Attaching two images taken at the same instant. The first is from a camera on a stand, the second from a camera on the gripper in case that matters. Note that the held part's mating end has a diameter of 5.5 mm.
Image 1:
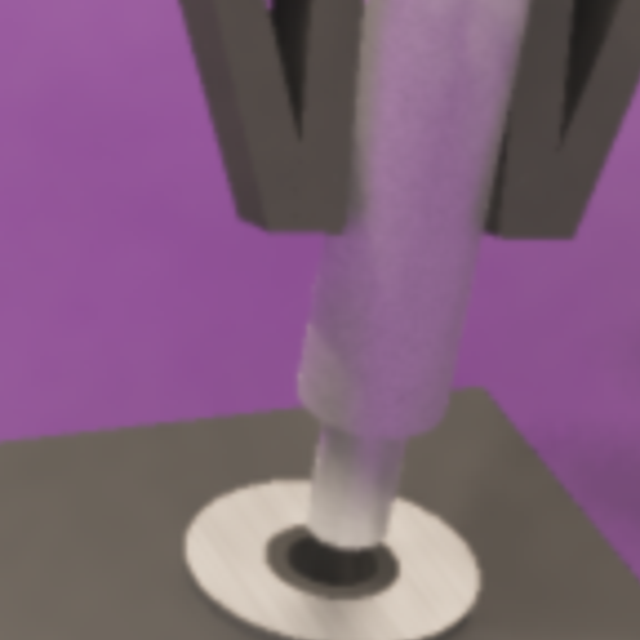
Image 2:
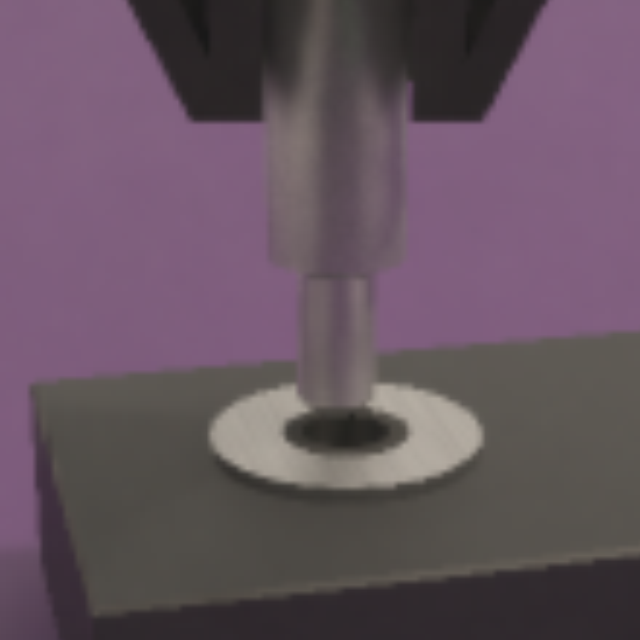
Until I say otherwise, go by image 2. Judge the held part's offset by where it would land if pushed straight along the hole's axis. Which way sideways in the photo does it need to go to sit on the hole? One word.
right
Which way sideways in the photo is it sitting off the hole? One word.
left
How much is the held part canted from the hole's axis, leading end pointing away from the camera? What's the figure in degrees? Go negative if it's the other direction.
-2
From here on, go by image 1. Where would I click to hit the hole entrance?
(331, 561)
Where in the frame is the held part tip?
(345, 533)
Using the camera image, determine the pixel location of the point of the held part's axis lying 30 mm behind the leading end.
(420, 142)
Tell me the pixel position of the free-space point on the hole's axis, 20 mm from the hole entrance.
(377, 301)
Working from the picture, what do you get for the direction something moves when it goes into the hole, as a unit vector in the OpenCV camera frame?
[-0.06, 0.80, 0.59]
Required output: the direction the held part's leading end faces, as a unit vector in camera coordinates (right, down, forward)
[-0.06, 0.78, 0.63]
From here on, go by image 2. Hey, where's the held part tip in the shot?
(336, 406)
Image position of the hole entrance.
(346, 431)
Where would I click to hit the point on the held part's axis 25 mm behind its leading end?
(336, 55)
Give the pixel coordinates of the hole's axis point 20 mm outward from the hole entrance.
(346, 159)
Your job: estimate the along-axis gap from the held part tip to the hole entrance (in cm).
0.2 cm
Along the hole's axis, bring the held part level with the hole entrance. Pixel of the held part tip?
(336, 432)
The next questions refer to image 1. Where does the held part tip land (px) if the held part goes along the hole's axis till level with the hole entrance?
(340, 558)
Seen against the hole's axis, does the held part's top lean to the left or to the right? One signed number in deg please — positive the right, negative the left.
1
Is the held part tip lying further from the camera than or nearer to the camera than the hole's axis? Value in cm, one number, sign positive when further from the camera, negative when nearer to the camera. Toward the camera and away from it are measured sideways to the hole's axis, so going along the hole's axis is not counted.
0.0
